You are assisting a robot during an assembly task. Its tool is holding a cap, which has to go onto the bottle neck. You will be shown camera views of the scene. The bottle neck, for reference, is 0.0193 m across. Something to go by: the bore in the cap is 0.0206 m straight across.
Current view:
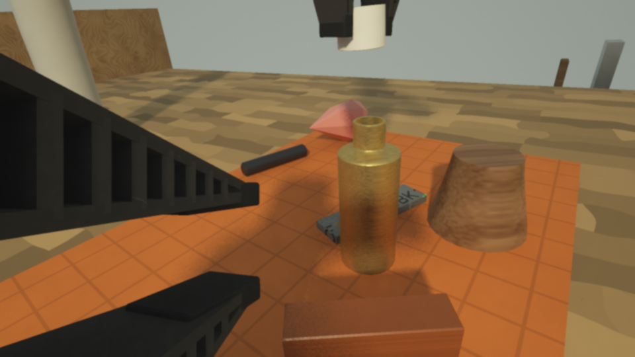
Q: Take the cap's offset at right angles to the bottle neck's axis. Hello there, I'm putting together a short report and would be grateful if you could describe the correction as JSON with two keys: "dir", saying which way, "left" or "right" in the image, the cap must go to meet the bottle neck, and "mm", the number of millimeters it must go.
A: {"dir": "right", "mm": 4.8}

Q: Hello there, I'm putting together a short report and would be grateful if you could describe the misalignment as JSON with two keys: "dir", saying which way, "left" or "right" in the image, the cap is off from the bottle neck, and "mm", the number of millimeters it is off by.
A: {"dir": "left", "mm": 4.8}

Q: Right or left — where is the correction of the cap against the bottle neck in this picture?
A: Right

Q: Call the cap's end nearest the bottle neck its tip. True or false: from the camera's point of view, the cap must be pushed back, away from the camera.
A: False

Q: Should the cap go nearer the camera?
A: Yes

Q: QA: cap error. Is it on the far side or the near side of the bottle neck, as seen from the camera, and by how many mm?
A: Far side, 3.2 mm
